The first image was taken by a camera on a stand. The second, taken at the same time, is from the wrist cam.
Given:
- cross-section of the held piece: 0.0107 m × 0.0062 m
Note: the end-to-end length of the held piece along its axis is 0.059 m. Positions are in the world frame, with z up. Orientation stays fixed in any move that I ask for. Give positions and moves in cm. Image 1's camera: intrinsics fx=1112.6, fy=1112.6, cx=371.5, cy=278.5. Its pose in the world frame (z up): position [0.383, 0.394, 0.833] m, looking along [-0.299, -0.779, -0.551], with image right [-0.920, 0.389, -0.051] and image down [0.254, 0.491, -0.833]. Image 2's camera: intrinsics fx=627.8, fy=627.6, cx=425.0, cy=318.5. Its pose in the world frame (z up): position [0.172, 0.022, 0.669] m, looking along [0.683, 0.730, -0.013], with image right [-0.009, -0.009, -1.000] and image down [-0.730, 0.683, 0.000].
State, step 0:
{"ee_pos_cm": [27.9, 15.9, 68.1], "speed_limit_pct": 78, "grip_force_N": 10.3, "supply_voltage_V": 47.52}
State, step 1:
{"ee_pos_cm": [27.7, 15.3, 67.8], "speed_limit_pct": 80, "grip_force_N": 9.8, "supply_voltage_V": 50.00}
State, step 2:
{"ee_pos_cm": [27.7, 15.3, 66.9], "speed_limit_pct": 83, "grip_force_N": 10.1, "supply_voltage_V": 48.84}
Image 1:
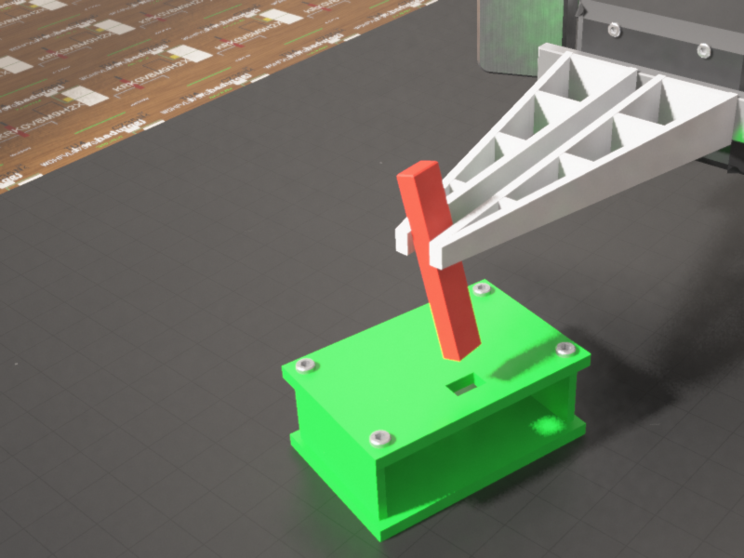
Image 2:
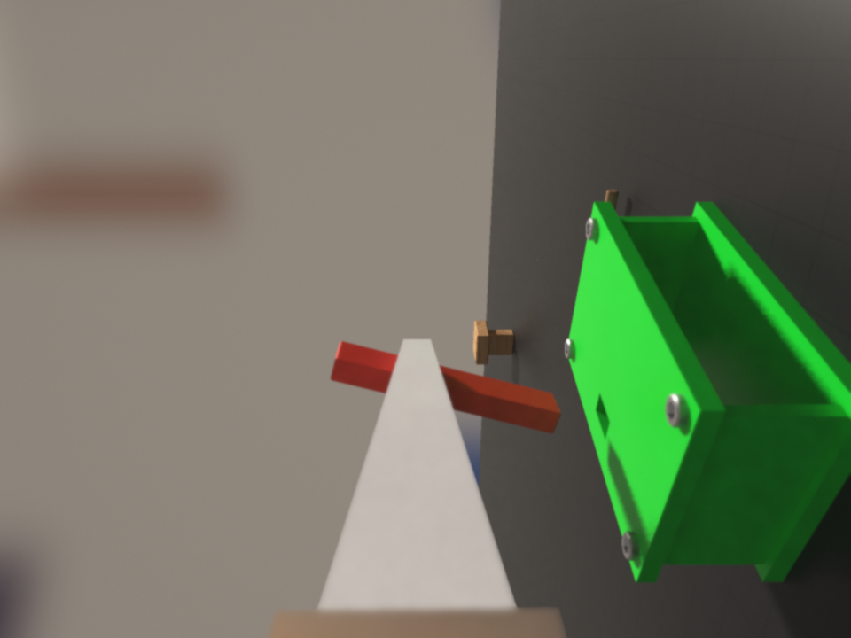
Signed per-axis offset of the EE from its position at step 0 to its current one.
[-0.2, -0.6, -1.2]

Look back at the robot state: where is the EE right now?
[27.7, 15.3, 66.9]

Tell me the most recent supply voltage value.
48.84 V
